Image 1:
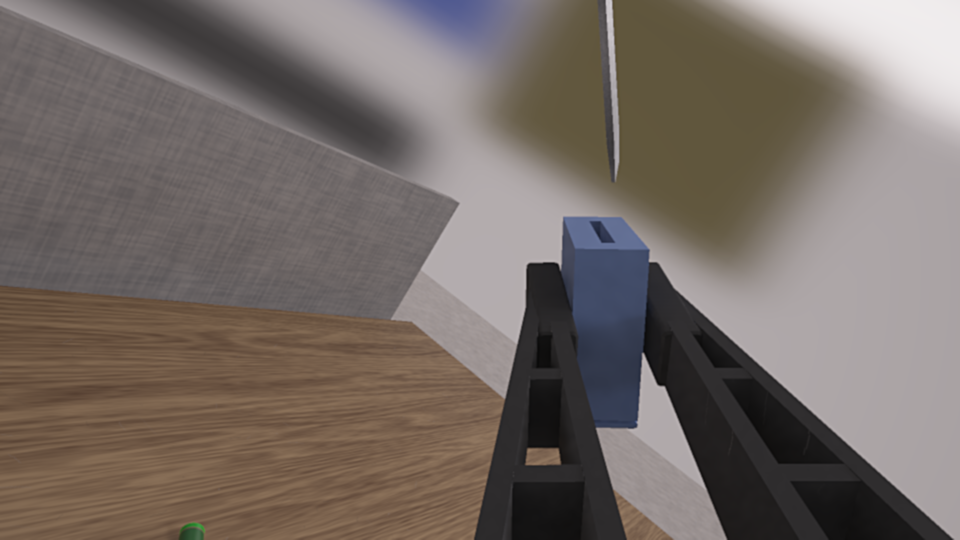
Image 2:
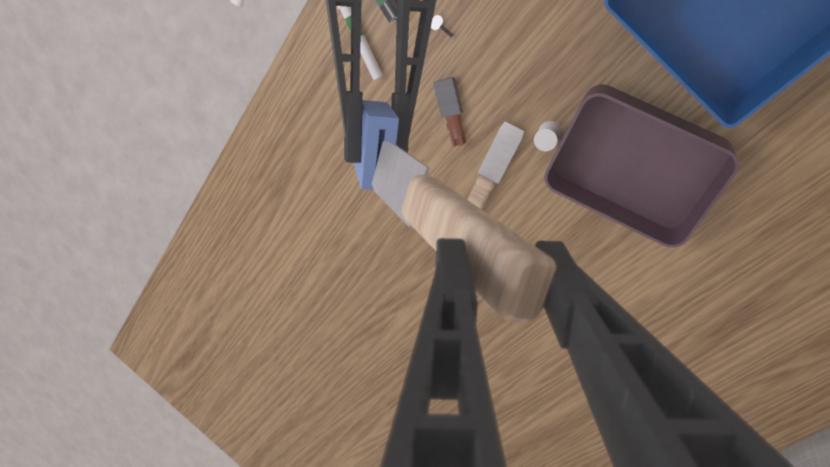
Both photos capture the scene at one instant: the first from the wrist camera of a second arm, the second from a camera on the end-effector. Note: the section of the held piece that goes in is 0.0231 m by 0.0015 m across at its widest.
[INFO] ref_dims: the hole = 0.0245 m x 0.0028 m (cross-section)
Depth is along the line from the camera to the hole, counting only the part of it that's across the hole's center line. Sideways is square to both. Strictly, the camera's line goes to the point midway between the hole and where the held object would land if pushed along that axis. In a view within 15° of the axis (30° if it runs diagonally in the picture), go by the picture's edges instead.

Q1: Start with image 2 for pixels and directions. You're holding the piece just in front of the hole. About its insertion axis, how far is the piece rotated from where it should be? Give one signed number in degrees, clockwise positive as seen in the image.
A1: +10°
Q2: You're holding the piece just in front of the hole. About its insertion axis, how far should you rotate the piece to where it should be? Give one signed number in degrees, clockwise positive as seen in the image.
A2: -10°
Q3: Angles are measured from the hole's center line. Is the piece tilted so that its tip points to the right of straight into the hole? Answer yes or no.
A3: no
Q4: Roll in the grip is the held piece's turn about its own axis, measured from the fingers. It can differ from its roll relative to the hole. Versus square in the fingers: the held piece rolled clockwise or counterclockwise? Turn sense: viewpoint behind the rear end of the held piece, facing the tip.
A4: Clockwise
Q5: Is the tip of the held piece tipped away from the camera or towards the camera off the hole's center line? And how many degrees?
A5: Away, 1°
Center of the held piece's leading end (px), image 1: (615,171)
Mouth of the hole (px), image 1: (601,230)
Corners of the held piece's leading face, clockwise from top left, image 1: (615,162), (618,162), (615,182), (611,182)
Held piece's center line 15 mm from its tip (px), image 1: (611,100)
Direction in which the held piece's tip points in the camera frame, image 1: [0.13, 0.94, 0.33]
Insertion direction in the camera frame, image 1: [0.00, 0.97, 0.25]
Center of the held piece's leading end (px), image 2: (378,162)
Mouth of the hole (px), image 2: (379,154)
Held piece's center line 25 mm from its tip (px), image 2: (393,176)
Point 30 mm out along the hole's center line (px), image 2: (388,174)
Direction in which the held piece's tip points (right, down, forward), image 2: [-0.31, -0.33, 0.89]
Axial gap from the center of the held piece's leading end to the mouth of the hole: 12.9 mm
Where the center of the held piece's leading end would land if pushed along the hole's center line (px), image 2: (374,154)
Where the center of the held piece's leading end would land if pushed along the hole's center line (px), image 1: (612,230)
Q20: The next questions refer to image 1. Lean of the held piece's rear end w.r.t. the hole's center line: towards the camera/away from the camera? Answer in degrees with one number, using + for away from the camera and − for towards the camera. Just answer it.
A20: -6
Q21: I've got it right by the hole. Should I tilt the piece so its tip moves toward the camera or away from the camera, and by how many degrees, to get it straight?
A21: Tip toward the camera, 6°
